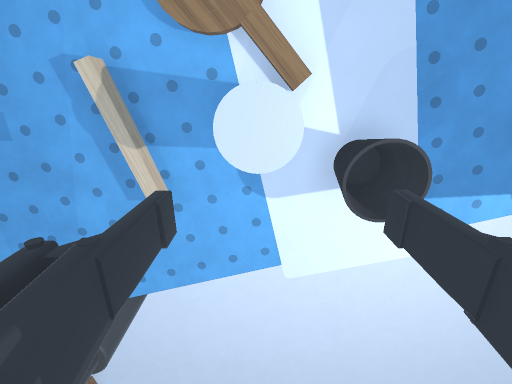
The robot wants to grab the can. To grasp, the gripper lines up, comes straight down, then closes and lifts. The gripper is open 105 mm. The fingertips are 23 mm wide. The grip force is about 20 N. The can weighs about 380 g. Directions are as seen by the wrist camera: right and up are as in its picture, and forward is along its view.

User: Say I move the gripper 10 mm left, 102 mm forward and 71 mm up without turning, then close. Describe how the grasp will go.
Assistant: It's held firmly, and lifts cleanly.

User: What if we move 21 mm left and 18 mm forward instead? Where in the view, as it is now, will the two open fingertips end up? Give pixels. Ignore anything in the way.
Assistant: (147, 209) and (332, 209)
